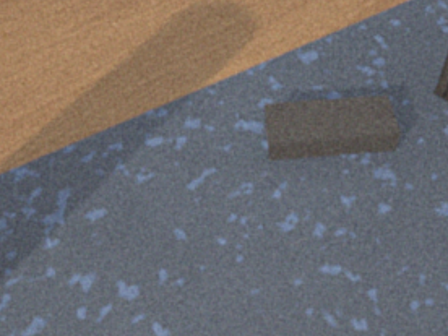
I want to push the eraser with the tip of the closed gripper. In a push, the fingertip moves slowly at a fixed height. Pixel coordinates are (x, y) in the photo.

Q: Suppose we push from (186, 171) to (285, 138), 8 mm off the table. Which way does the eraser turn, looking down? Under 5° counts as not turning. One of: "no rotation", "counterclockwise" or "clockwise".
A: no rotation

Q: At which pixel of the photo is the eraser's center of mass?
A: (330, 127)

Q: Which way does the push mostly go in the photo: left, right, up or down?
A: right
